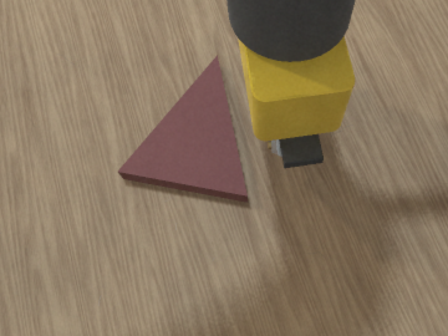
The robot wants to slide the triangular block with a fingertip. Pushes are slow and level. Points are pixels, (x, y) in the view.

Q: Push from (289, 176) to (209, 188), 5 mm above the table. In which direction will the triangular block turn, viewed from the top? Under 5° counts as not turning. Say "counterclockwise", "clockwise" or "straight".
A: clockwise
